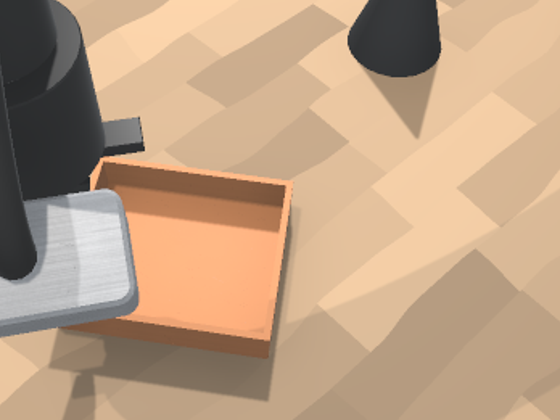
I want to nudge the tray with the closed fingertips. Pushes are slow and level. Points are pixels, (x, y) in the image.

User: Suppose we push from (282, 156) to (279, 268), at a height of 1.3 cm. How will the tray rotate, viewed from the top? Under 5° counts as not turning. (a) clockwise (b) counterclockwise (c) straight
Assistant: a

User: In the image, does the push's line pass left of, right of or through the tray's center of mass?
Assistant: Right of it
